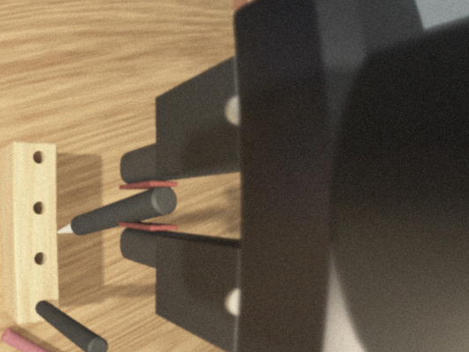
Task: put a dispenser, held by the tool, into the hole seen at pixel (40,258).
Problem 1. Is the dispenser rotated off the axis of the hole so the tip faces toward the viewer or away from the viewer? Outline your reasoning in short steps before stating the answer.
Tip at (58, 232)
50 mm back along its center line: (93, 221)
If it were straight, that would be at (97, 239)
The difference has a component of 8.0 px toward the viewer
At about 2.07 px/mm, that's 8.0 / 2.07 = 3.9 mm
Its back end leans asin(3.9 / 50) = 4° that way, so its tip points away from the viewer
So: Away

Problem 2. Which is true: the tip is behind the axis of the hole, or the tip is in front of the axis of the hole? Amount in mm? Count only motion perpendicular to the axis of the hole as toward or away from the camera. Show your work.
Tip at (58, 232), hole at (40, 258)
Gap along the axis ≈ 11.2 mm
Pushed straight in, it lands at (51, 230)
Its miss has a component of 3.6 px away from the viewer
Scale that way ≈ 1.65 px/mm
Offset = 3.6 / 1.65 = 2.2 mm
So: Behind, 2.2 mm

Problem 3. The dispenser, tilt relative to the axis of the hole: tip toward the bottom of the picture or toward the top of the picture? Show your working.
Tip at (58, 232)
50 mm back along its center line: (93, 221)
If it were straight, that would be at (97, 239)
The difference has a component of 15.7 px toward the top of the picture
At about 2.28 px/mm, that's 15.7 / 2.28 = 6.9 mm
Its back end leans asin(6.9 / 50) = 8° that way, so its tip points toward the bottom of the picture
So: Down
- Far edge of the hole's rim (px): (46, 260)
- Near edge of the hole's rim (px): (34, 256)
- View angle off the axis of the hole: 19°
